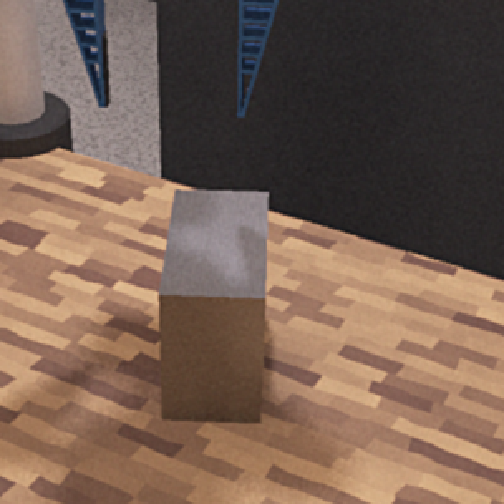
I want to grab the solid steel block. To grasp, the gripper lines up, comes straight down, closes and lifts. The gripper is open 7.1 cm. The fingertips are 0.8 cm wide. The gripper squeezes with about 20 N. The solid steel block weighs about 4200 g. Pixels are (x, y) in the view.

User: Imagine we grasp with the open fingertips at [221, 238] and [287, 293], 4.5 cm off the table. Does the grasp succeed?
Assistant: No.
